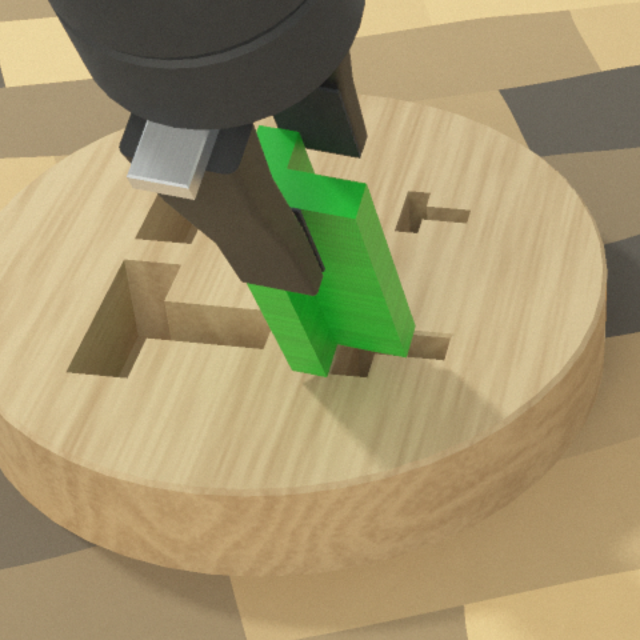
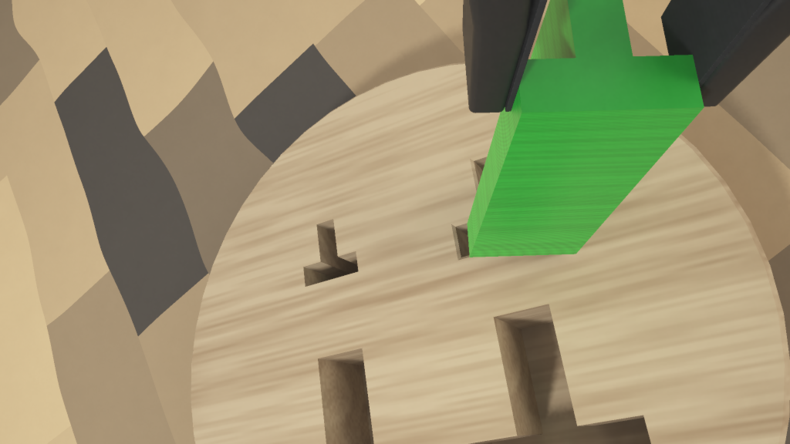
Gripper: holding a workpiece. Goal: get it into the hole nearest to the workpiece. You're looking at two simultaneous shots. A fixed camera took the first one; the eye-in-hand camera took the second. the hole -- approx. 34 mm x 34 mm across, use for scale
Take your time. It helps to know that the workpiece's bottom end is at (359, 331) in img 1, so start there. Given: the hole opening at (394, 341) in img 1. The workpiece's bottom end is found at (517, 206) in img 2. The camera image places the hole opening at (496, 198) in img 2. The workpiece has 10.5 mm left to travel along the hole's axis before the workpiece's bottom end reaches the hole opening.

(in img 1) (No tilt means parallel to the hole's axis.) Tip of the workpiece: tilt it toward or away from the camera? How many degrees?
Toward, 25.1°
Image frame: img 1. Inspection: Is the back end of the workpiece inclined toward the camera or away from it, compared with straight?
The back end is inclined 25.1° toward the camera.
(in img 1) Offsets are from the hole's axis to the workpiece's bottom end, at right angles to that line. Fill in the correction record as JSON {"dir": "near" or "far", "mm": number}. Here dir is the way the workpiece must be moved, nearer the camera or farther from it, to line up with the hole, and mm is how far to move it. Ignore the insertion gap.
{"dir": "far", "mm": 6.3}
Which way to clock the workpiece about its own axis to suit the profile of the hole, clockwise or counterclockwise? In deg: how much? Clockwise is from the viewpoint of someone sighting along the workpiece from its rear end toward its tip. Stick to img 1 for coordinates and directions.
6.6° counterclockwise
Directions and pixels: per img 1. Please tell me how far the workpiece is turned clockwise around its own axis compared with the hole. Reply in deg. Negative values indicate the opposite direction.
6.6
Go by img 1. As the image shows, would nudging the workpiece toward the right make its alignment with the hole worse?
No
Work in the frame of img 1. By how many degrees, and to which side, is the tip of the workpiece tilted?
7.4° to the right
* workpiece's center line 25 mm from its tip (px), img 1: (344, 297)
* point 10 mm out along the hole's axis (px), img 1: (393, 317)
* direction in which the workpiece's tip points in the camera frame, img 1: [0.06, 0.39, 0.92]
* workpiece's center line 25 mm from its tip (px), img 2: (532, 174)
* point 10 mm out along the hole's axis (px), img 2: (487, 189)
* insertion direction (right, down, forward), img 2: [0.44, 0.26, 0.86]
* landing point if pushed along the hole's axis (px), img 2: (526, 214)
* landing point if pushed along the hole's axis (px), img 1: (361, 357)
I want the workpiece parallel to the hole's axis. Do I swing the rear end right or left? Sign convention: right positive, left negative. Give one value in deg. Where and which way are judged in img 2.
-25.8
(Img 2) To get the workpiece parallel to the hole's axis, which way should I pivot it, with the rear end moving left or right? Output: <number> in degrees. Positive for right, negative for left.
-25.8
